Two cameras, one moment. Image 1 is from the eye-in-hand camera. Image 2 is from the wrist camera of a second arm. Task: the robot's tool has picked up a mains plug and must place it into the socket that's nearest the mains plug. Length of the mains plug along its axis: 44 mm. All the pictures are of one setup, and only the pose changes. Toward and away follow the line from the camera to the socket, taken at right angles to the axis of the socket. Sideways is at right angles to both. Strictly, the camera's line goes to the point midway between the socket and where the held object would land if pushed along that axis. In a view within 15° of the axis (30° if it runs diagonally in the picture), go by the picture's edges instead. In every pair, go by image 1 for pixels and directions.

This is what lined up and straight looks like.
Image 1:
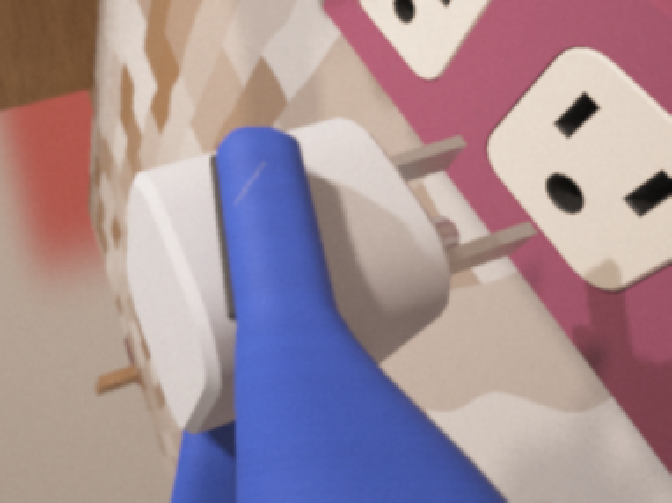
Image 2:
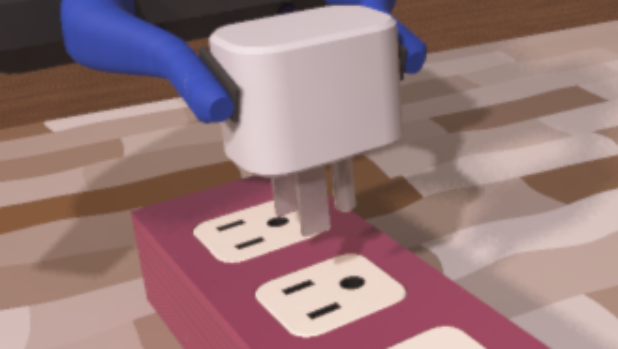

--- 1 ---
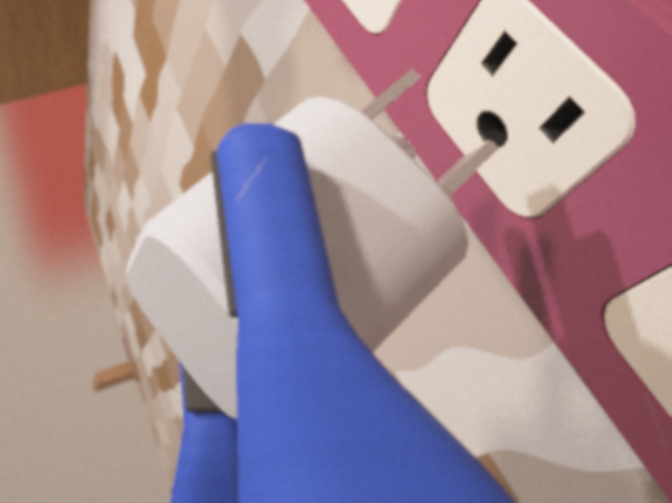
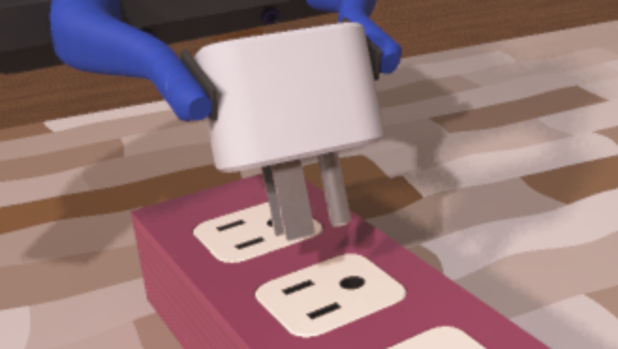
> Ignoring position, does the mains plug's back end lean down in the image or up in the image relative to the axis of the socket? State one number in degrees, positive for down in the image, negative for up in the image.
+20
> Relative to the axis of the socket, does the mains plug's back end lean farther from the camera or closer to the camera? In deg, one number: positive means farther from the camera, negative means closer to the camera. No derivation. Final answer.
-6
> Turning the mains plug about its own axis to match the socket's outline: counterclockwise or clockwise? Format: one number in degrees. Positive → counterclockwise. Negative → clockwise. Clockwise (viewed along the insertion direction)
+11
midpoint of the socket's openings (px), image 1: (510, 106)
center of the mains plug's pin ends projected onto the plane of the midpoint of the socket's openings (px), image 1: (518, 103)

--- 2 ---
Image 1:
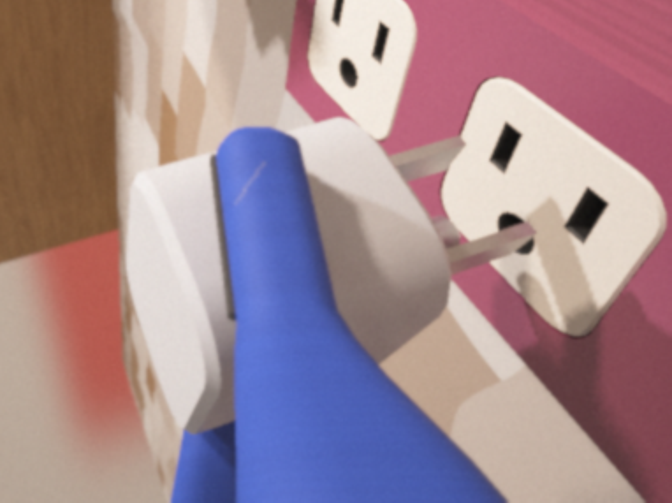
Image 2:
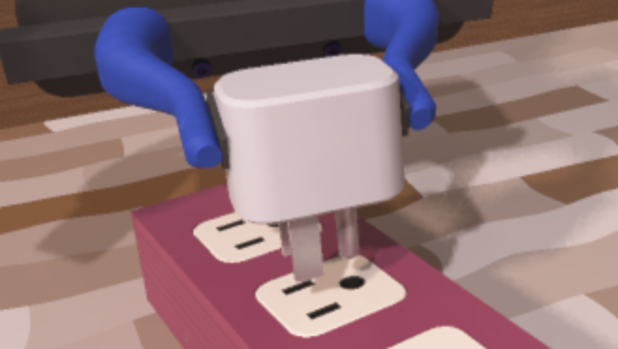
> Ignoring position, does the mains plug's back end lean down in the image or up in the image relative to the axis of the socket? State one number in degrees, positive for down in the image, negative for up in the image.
0
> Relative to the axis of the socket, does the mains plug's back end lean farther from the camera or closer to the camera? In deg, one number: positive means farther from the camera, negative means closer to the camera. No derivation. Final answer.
0
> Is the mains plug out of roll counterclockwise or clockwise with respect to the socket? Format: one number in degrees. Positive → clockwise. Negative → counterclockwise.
+14
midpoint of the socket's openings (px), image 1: (529, 205)
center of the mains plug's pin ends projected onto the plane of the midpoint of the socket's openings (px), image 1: (525, 193)
